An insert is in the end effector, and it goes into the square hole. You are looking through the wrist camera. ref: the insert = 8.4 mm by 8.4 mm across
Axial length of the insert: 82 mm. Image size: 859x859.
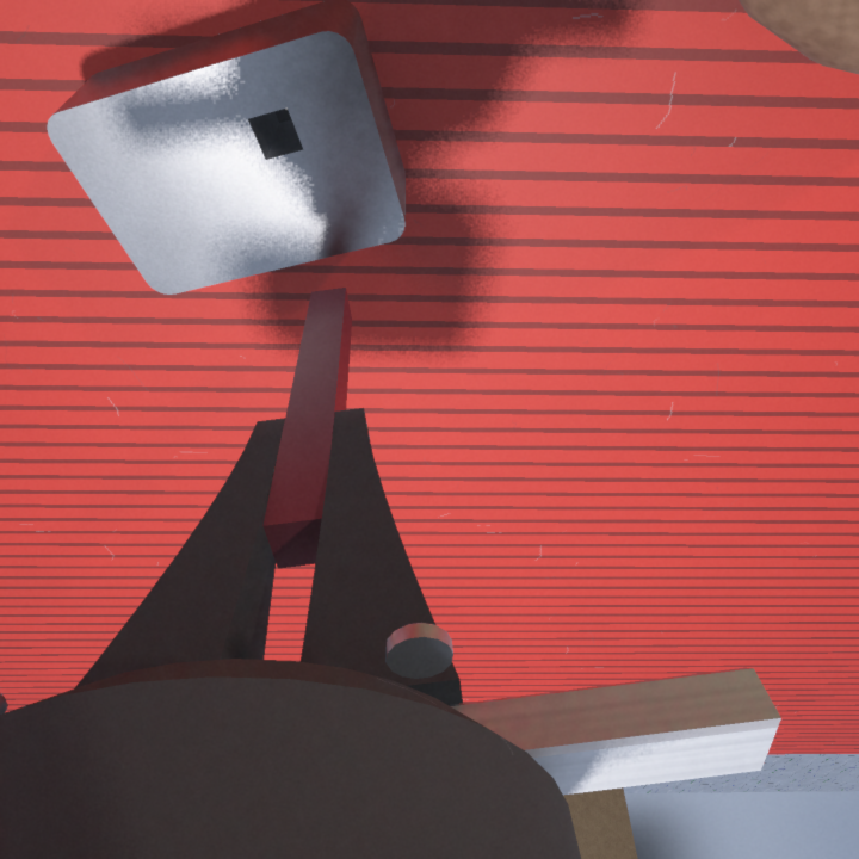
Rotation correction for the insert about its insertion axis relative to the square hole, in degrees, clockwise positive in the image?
-9

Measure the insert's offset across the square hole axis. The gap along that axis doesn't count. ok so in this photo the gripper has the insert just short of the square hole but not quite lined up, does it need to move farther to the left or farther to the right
farther to the left

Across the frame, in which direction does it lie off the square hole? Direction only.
right

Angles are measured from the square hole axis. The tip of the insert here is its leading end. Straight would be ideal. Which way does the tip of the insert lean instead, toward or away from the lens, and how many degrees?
Away from the lens, 12°

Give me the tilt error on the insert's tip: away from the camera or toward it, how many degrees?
Away from the camera, 12°

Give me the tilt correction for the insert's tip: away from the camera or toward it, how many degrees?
Toward the camera, 12°

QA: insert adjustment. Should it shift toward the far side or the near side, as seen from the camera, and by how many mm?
Near side, 32.6 mm

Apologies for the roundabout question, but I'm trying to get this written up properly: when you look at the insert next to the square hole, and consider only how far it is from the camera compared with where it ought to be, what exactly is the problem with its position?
It's too far from the camera
